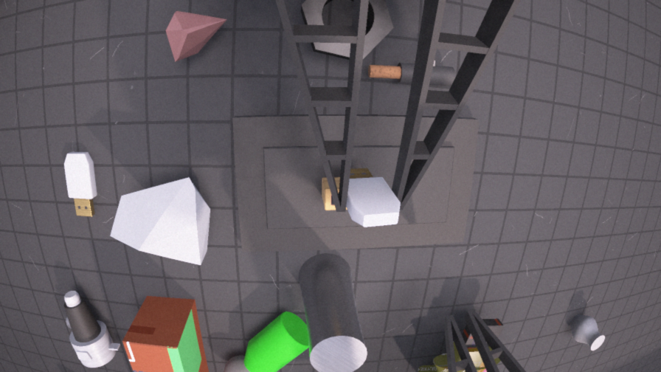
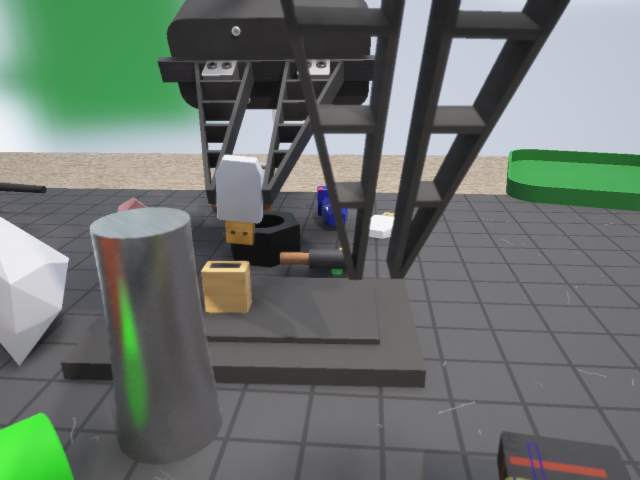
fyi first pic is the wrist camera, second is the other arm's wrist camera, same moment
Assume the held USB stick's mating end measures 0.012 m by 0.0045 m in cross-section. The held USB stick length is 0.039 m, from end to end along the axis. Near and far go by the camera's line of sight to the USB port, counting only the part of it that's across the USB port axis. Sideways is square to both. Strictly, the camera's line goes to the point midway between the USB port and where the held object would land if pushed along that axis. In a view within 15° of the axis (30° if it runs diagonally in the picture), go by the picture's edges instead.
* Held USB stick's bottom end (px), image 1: (354, 172)
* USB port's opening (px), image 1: (344, 199)
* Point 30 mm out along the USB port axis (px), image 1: (354, 225)
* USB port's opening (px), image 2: (225, 265)
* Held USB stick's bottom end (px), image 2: (240, 241)
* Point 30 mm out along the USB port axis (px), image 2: (219, 196)
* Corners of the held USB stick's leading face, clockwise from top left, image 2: (228, 237), (254, 240), (253, 245), (225, 243)
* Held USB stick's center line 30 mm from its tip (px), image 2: (239, 179)
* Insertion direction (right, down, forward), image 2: [0.01, 0.93, 0.37]
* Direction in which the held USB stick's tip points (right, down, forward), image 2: [-0.08, 0.85, 0.52]
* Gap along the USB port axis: 5 mm
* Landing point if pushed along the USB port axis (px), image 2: (241, 252)
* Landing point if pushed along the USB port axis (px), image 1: (352, 169)
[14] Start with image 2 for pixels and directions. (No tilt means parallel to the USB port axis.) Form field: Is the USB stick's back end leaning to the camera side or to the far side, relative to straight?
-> The back end leans 11° to the camera side.
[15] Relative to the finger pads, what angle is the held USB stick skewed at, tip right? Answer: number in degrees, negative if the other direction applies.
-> -6
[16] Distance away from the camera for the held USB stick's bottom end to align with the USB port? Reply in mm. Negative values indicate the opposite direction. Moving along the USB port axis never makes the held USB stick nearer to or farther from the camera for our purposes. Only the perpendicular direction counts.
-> -13
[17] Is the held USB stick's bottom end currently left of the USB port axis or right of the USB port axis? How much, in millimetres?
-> Right, 7 mm
